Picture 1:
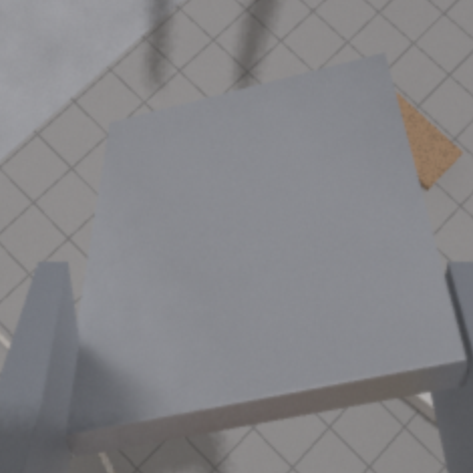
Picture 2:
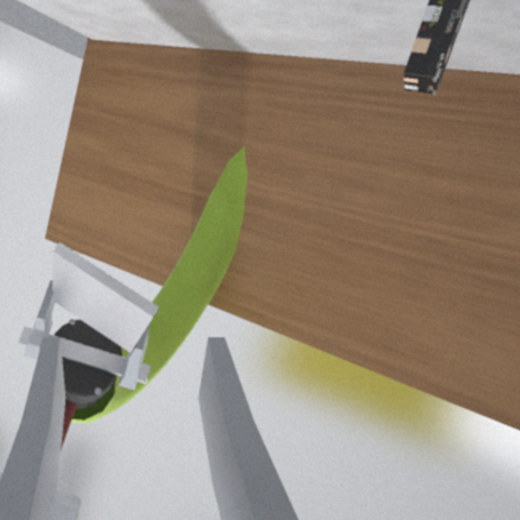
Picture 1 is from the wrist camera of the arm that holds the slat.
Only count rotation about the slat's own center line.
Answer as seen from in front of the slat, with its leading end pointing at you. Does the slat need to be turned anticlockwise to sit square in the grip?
yes
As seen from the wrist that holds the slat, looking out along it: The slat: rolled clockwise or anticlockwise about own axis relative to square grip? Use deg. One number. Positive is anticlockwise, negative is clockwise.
17
